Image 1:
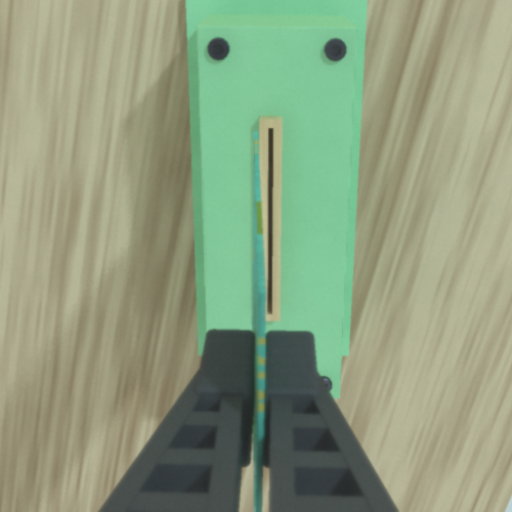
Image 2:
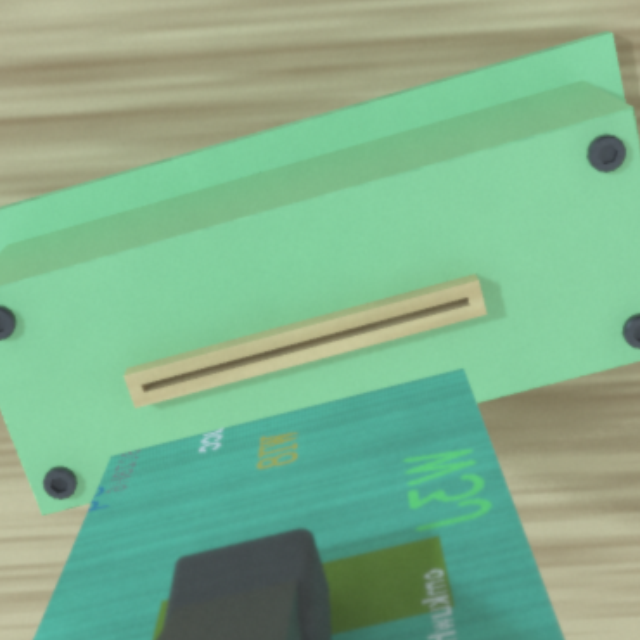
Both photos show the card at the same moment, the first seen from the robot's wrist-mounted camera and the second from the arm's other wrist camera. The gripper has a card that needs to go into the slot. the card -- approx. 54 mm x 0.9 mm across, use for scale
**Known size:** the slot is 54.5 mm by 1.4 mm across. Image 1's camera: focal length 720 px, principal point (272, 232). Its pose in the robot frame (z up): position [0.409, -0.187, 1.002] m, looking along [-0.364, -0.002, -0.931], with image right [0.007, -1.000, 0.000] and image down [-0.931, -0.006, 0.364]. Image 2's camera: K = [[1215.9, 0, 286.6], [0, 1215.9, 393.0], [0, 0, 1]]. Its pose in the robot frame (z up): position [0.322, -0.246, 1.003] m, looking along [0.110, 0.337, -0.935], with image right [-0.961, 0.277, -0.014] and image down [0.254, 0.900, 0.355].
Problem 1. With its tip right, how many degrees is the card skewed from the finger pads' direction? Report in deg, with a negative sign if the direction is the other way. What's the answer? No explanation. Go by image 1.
-2
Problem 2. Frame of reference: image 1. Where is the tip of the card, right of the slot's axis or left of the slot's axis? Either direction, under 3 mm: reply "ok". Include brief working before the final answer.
Tip at (254, 237), slot at (270, 225)
Gap along the axis ≈ 18.2 mm
Pushed straight in, it lands at (256, 212)
Its miss has a component of 14.5 px left
Scale that way ≈ 3.66 px/mm
Offset = 14.5 / 3.66 = 4.0 mm
Answer: left
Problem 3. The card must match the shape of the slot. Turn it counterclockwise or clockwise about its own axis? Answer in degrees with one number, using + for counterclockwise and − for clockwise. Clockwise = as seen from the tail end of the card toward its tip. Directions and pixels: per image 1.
1
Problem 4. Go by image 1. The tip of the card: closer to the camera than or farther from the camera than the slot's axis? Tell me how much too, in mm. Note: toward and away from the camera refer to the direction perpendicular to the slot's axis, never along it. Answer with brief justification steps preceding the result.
Image 1: tip at (254, 237), slot at (270, 225)
Image 2: tip at (285, 415), slot at (303, 345)
Let g be the gap along the axis, d the offset away from image 1's camera, and s the offset to the right in image 1
s ≈ -4.0 mm
In image 1 it looks 2.9 mm out along the axis: 0.35 g + 0.93 d + 0.03 s = 2.9
In image 2 it looks 10.3 mm out along the axis: 0.32 g - 0.23 d - 0.92 s = 10.3
Solving: g = 18.1 mm, d = -3.6 mm
Answer: 3.6 mm closer
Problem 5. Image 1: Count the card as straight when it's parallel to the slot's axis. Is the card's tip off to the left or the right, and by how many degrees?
The left, 2°
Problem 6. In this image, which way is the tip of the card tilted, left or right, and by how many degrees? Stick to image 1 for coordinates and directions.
Left, 2 degrees
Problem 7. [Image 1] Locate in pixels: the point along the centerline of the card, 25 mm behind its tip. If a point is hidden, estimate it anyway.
(255, 280)
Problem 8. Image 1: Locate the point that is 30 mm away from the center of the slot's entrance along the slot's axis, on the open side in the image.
(269, 271)
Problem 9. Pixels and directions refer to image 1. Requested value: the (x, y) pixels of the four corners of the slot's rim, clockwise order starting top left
(268, 131), (273, 131), (272, 311), (267, 311)
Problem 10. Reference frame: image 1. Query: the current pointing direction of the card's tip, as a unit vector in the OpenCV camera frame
[-0.03, -0.36, 0.93]
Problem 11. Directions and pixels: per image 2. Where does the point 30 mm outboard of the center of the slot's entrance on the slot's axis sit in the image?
(302, 414)
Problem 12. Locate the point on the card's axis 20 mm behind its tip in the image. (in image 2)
(281, 466)
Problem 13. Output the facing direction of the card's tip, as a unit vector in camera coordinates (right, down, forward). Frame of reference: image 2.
[0.02, -0.33, 0.94]
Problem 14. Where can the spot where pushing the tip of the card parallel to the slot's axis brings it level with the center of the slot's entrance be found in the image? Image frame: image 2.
(287, 373)
